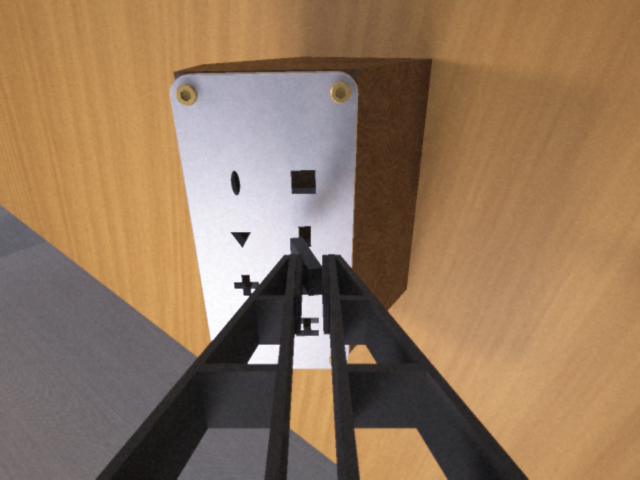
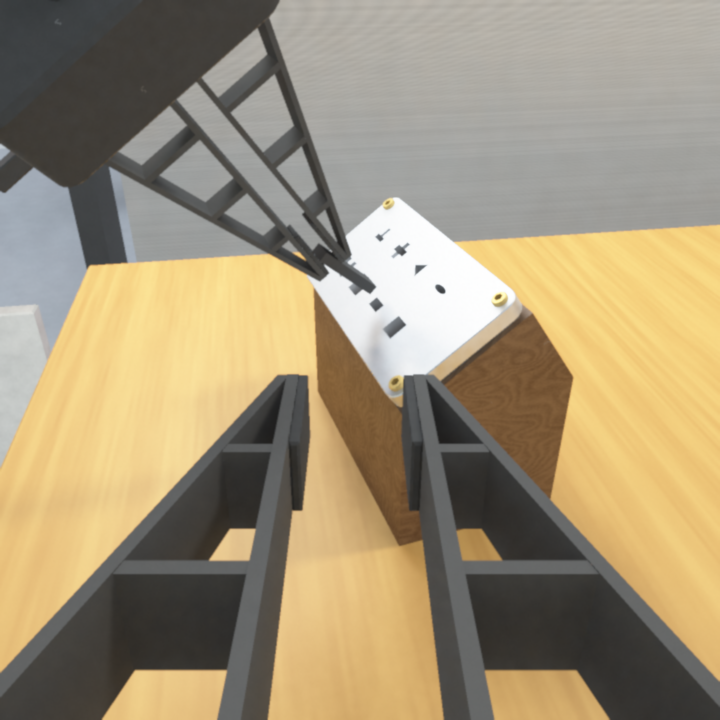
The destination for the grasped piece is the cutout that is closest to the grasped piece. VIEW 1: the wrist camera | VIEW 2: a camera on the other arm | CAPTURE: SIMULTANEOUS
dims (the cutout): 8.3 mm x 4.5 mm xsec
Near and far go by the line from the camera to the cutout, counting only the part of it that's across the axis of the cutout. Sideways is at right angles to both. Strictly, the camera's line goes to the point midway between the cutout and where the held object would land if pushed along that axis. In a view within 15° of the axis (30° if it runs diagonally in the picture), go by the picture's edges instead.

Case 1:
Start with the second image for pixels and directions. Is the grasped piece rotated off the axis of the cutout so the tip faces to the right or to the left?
right

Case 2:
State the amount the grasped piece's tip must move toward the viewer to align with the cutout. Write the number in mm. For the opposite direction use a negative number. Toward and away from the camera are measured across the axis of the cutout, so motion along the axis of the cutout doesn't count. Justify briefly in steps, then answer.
The second image: tip at [369, 285], cutout at [376, 304]
The first image: tip at [296, 248], cutout at [304, 236]
Let g be the gap along the axis, d the offset away from the second image's camera, and s the offset to the right in the second image
s ≈ 2.8 mm
In the second image it looks 7.5 mm out along the axis: 0.84 g + 0.55 d = 7.5
In the first image it looks 4.1 mm out along the axis: 0.44 g + 0.9 d + 0.05 s = 4.1
Solving: g = 8.9 mm, d = 0.1 mm
So: 0.1

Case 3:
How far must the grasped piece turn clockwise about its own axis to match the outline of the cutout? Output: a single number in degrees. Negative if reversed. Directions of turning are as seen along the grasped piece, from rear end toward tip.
-1

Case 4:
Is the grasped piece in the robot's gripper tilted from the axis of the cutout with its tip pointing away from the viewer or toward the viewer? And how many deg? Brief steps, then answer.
Tip at [369, 285]
20 mm back along its center line: [336, 263]
If it were straight, that would be at [341, 251]
The difference has a component of 3.9 px toward the viewer
At about 1.25 px/mm, that's 3.9 / 1.25 = 3.1 mm
Its rear end leans asin(3.1 / 20) = 9° that way, so its tip points away from the viewer
So: 9° away

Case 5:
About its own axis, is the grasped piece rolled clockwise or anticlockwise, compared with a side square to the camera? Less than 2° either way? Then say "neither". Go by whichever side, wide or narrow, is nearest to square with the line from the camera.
clockwise

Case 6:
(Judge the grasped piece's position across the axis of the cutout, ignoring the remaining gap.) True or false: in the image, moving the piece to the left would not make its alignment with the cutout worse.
True
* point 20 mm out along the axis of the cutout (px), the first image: [303, 264]
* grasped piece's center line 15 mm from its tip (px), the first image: [305, 263]
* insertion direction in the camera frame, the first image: [0.00, -0.46, 0.89]
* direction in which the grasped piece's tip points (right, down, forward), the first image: [-0.22, -0.30, 0.93]
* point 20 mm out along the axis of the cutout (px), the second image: [348, 271]
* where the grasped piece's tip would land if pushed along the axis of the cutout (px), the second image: [381, 300]
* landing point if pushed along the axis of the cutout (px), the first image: [297, 237]

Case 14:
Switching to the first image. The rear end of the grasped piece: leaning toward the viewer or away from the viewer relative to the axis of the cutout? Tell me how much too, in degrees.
10° toward

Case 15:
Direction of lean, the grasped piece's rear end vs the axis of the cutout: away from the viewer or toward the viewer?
toward

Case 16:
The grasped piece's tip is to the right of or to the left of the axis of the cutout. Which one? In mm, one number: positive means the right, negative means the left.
-2.7
